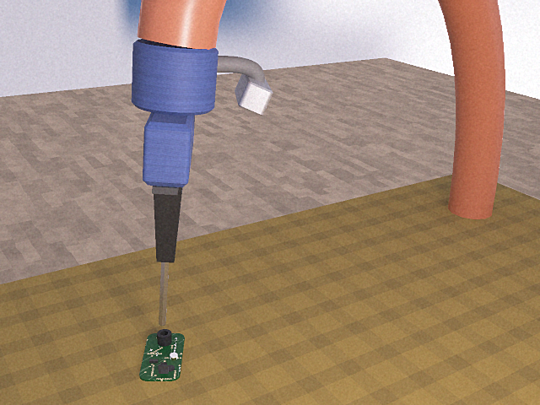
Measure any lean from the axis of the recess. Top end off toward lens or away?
away
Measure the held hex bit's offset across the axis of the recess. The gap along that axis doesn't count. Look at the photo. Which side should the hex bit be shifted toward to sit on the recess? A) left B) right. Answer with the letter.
B
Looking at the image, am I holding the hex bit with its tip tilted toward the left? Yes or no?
Yes
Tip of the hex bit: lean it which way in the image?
Right
